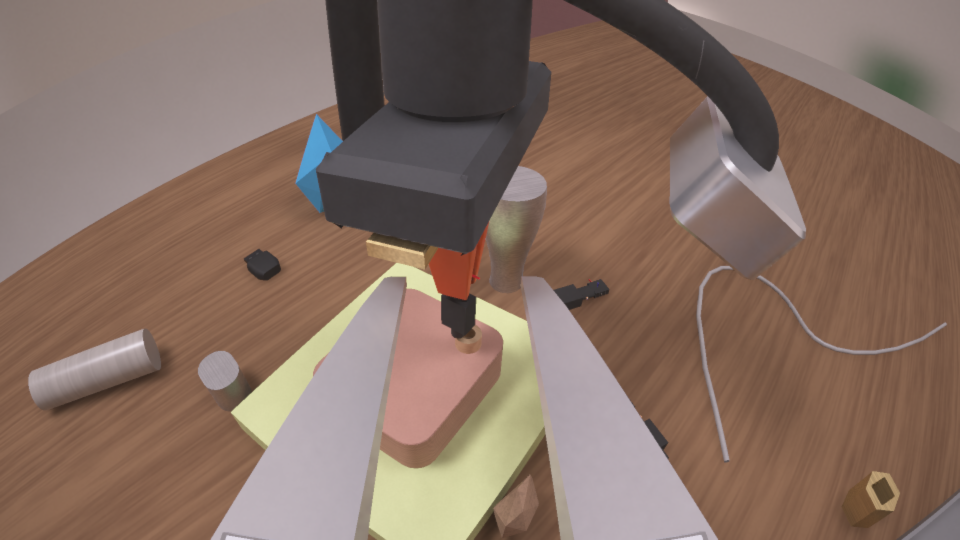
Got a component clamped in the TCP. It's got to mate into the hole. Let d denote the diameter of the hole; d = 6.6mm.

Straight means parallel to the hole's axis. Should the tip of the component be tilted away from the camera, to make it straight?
Yes
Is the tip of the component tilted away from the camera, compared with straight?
No
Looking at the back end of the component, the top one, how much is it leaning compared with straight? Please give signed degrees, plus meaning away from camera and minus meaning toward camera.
+3°
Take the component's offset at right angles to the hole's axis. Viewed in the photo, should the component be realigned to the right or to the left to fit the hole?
Right
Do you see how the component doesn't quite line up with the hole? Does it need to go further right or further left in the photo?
It needs to go further right.
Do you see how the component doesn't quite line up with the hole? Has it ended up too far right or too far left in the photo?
It's ended up too far left.
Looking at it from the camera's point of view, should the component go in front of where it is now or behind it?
behind
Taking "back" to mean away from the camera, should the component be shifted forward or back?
back
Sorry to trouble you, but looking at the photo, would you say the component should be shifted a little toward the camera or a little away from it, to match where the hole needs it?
away
